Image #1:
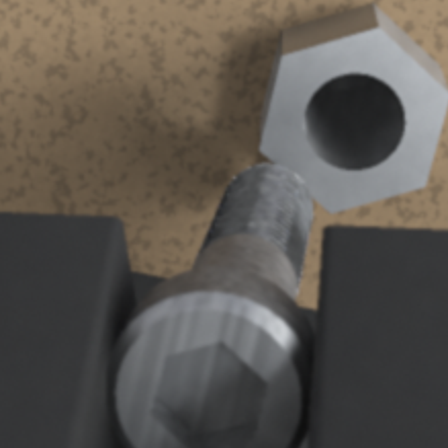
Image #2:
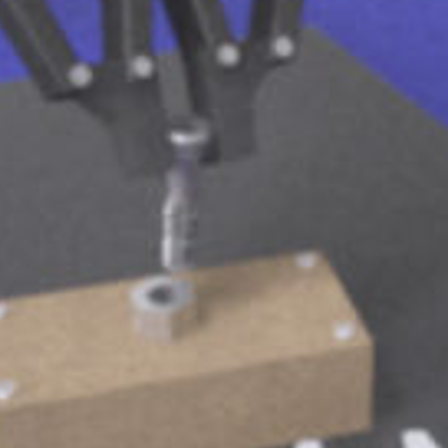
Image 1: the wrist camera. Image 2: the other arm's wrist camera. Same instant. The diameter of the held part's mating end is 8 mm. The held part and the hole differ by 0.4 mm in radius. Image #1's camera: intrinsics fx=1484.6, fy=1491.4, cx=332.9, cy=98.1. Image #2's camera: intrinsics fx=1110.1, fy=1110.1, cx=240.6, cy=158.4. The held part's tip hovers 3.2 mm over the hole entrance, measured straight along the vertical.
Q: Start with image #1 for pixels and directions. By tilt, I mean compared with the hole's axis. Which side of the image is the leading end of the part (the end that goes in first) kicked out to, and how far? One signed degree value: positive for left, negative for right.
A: -4°
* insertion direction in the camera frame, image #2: [0.03, 0.88, 0.47]
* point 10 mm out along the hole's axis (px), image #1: x=360, y=160
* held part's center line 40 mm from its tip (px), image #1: x=210, y=391
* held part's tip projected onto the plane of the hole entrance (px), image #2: x=179, y=273
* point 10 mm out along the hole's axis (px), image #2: x=160, y=261
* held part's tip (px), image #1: x=267, y=207
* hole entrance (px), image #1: x=354, y=122

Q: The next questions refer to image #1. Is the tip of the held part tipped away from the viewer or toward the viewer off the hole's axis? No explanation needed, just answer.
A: away
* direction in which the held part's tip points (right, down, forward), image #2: [-0.08, 0.86, 0.51]
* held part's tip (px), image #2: x=178, y=263
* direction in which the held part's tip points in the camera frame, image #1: [0.04, -0.20, 0.98]
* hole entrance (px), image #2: x=163, y=294

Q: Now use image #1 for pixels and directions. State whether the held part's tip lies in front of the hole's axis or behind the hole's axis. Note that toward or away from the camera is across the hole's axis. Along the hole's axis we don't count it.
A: behind
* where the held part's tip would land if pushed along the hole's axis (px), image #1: x=267, y=194

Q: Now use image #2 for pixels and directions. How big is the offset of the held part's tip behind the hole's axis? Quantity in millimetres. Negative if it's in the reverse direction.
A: 8.8

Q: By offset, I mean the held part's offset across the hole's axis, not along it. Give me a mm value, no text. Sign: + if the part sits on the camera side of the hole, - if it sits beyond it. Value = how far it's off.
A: -8.8
